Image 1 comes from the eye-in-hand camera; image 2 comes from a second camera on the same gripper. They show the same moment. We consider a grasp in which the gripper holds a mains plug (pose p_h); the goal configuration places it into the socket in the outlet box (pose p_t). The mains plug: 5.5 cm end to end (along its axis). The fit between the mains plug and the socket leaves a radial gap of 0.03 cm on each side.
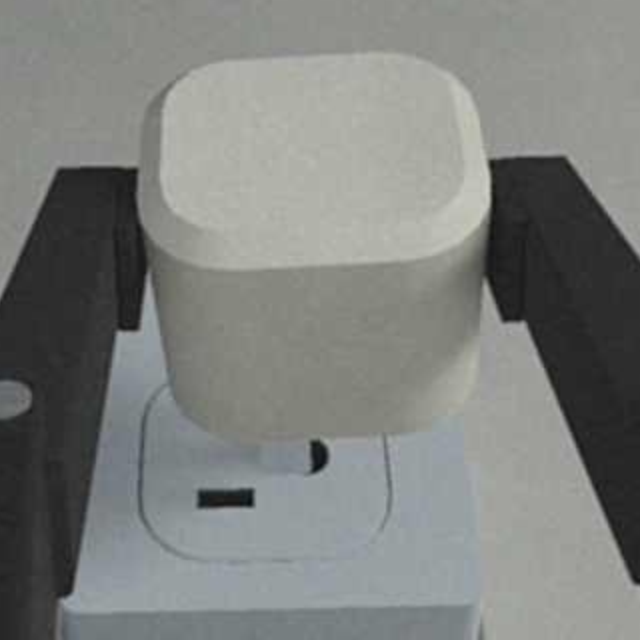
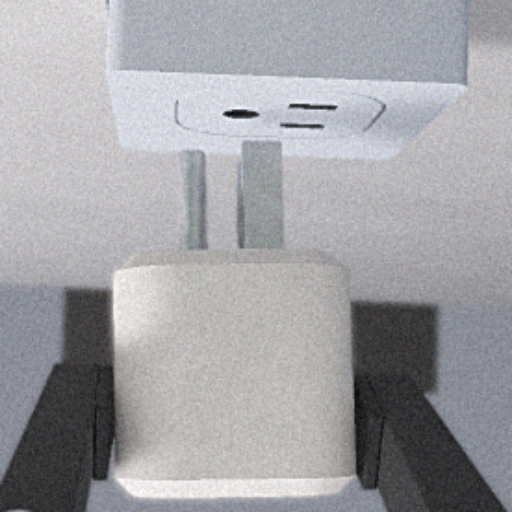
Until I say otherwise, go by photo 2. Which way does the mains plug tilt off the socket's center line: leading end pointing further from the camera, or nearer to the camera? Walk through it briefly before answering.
If it were straight, the mains plug would be seen about 78° from end-on
It's seen about 75° from end-on
Its tail end leans 78 - 75 = 3° nearer to the camera, so its leading end points further from the camera
Answer: Further
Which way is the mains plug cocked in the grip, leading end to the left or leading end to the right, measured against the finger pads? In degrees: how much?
3° left
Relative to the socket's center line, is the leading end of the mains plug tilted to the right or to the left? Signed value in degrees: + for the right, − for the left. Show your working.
Leading end at [226, 151]
50 mm back along its center line: [232, 457]
If it were straight, that would be at [217, 456]
The difference has a component of 15.8 px to the right
At about 6.24 px/mm, that's 15.8 / 6.24 = 2.5 mm
Its tail end leans asin(2.5 / 50) = 3° that way, so its leading end points to the left
Answer: -3
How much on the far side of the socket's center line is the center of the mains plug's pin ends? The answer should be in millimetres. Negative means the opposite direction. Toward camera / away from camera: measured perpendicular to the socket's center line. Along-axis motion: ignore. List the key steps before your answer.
Photo 2: leading end at [226, 151], socket at [276, 115]
Photo 1: leading end at [323, 425], socket at [263, 456]
Let g be the gap along the axis, d the offset away from photo 2's camera, and s the offset to the right in photo 2
s ≈ -8.0 mm
In photo 2 it looks 6.0 mm out along the axis: 0.97 g + 0.25 d + 0.01 s = 6.0
In photo 1 it looks 3.8 mm out along the axis: 0.57 g + 0.82 d - 0.07 s = 3.8
Solving: g = 6.4 mm, d = -0.5 mm
Answer: -0.5
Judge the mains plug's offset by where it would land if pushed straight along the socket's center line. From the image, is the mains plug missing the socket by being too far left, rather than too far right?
Yes
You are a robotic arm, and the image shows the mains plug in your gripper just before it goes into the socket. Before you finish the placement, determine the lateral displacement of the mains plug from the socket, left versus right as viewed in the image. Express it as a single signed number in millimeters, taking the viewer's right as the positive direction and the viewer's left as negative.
-8.0 mm
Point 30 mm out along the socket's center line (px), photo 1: [260, 310]
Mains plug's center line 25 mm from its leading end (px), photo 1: [318, 310]
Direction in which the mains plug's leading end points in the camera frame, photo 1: [0.07, 0.74, 0.67]
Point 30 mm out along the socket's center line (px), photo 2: [271, 295]
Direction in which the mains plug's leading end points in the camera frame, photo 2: [-0.01, -0.99, 0.14]
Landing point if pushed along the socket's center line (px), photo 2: [228, 113]
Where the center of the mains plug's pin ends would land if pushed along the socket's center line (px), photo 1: [322, 454]
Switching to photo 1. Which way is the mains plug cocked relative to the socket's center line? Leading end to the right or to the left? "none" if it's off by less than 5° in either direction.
none
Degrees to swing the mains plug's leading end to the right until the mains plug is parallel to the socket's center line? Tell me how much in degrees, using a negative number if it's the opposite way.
-3
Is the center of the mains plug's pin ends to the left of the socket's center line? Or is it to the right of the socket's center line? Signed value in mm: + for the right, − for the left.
8.0
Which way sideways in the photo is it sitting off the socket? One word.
right
